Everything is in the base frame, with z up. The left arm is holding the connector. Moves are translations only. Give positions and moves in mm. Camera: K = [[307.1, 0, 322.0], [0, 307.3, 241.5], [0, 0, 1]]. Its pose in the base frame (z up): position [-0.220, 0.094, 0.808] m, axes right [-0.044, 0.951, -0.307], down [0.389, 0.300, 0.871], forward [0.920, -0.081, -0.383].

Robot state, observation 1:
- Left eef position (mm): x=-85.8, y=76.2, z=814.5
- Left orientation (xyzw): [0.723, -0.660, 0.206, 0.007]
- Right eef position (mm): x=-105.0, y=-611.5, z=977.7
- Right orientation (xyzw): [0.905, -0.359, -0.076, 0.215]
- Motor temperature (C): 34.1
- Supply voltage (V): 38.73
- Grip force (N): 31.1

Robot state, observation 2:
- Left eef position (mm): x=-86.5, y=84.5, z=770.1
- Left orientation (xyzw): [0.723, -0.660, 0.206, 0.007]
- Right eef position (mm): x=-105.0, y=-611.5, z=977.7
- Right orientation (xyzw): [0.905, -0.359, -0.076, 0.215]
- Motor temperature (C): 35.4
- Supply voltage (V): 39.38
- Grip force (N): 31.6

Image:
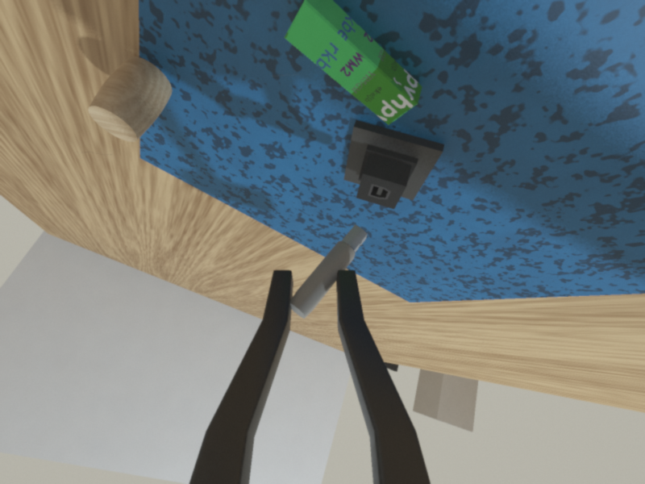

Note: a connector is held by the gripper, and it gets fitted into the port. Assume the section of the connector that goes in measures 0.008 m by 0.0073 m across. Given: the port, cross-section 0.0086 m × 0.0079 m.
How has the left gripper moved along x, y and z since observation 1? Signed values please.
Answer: x=-0.7, y=8.3, z=-44.4
